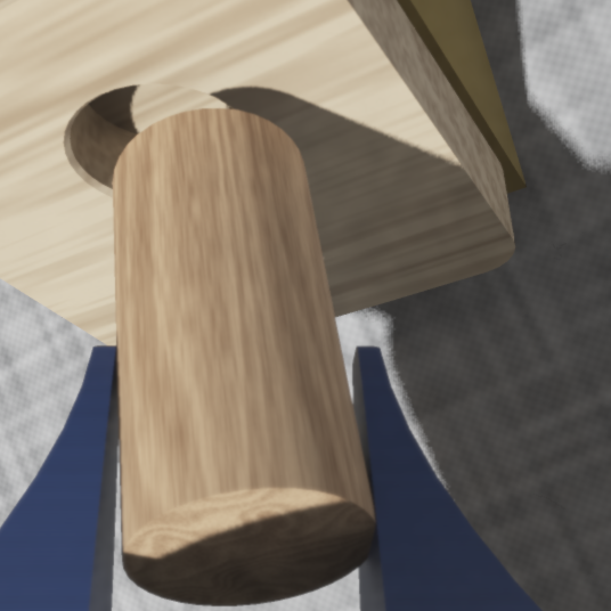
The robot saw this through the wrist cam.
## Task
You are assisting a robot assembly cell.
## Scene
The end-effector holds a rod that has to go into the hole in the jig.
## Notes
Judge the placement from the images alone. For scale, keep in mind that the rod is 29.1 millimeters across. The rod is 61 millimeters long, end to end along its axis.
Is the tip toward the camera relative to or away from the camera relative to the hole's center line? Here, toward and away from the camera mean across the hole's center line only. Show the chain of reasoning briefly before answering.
Tip at (209, 184), hole at (161, 151)
Gap along the axis ≈ 11.2 mm
Pushed straight in, it lands at (210, 127)
Its miss has a component of 26.2 px toward the camera
Scale that way ≈ 4.09 px/mm
Offset = 26.2 / 4.09 = 6.4 mm
Final answer: toward
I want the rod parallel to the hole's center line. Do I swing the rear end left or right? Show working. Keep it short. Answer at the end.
Tip at (209, 184)
50 mm back along its center line: (242, 471)
If it were straight, that would be at (204, 502)
The difference has a component of 33.9 px right
At about 8.11 px/mm, that's 33.9 / 8.11 = 4.2 mm
Its rear end leans asin(4.2 / 50) = 5° that way, so its tip points left
Final answer: left
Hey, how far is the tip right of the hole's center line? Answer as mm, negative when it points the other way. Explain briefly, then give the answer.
Tip at (209, 184), hole at (161, 151)
Gap along the axis ≈ 11.2 mm
Pushed straight in, it lands at (210, 127)
Its miss has a component of 48.6 px right
Scale that way ≈ 6.31 px/mm
Offset = 48.6 / 6.31 = 7.7 mm
Final answer: +7.7
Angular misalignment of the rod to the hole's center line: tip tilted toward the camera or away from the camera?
away
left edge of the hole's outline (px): (69, 146)
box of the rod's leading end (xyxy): [112, 108, 304, 250]
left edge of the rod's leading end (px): (112, 186)
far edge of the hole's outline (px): (161, 204)
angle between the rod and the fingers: 11 degrees
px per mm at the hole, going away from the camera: 4.0
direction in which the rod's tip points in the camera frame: [-0.11, -0.78, 0.62]
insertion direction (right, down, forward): [-0.01, -0.87, 0.49]
